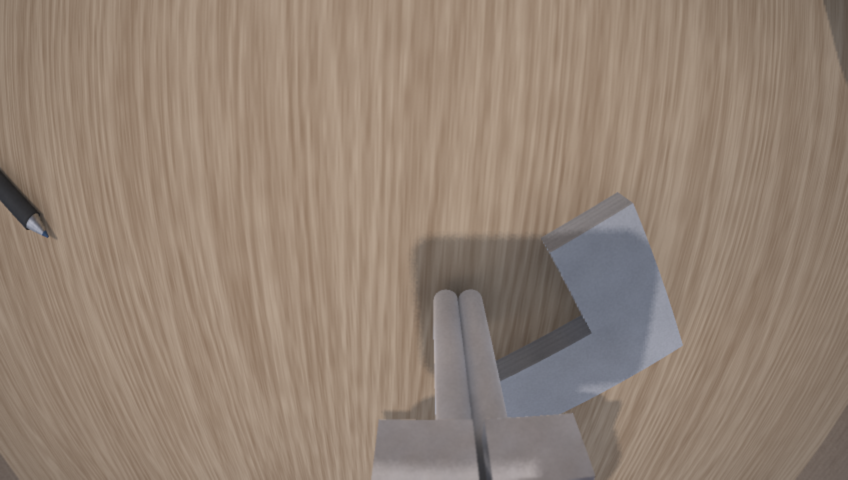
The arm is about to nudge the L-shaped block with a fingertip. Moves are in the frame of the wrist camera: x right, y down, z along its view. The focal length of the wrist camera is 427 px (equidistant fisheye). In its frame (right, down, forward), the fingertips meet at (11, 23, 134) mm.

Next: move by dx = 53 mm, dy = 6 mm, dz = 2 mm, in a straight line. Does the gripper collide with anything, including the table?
Yes.
